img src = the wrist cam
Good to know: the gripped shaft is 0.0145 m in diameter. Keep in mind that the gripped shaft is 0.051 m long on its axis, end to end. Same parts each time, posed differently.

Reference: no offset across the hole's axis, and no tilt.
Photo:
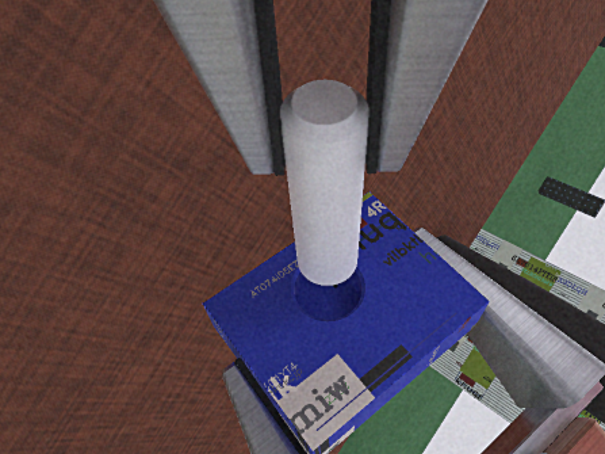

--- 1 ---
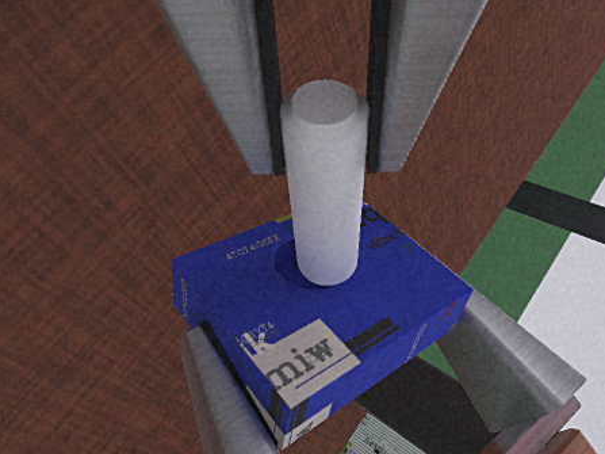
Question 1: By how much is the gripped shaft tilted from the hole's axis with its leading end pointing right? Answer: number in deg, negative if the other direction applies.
7
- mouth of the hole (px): (309,259)
